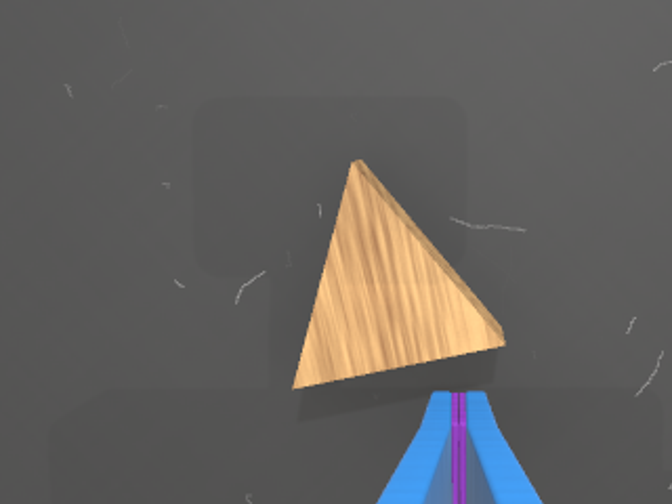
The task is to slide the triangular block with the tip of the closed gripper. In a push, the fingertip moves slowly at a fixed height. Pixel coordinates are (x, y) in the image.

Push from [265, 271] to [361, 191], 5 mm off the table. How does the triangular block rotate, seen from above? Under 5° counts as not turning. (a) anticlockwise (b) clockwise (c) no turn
b
